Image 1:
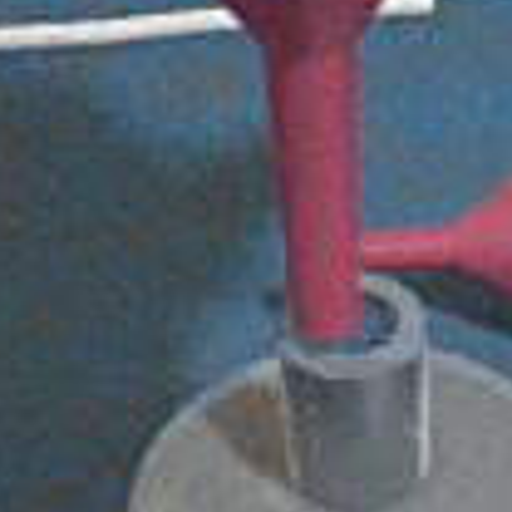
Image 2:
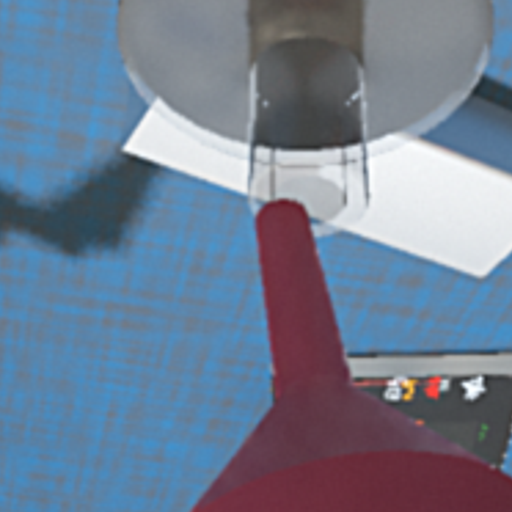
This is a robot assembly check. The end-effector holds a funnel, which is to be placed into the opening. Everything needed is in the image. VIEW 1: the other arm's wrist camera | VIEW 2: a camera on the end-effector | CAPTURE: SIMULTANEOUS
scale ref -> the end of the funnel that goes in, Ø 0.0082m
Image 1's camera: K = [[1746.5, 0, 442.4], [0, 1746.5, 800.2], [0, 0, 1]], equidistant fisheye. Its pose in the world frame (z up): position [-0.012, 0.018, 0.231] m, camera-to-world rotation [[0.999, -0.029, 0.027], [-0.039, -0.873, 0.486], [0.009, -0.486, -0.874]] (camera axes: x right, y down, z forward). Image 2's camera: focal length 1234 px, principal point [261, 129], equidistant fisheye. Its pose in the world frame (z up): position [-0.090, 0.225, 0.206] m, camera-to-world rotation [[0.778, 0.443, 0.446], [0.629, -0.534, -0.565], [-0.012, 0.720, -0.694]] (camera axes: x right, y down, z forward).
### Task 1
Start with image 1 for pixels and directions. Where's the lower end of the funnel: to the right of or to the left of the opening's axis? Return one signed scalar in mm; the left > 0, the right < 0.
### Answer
2
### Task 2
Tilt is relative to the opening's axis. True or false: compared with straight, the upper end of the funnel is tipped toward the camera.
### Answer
False
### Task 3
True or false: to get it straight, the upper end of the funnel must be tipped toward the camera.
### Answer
True
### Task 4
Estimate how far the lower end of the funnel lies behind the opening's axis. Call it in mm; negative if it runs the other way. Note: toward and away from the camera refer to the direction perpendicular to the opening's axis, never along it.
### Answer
-2
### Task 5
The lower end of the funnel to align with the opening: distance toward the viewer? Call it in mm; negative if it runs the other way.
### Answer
-2
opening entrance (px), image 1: [351, 322]
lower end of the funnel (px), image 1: [326, 321]
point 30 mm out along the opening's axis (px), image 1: [341, 80]
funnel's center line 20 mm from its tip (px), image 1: [314, 136]
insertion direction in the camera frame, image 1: [-0.01, 0.49, 0.87]
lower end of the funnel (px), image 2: [281, 219]
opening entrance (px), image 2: [308, 201]
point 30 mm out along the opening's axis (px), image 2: [312, 414]
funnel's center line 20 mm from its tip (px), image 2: [304, 337]
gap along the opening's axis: 3 mm
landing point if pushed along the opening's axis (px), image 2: [281, 202]
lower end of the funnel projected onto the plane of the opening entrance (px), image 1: [328, 340]
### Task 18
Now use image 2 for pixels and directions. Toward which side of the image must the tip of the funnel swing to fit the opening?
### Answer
Right
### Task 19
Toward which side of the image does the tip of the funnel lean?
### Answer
Left
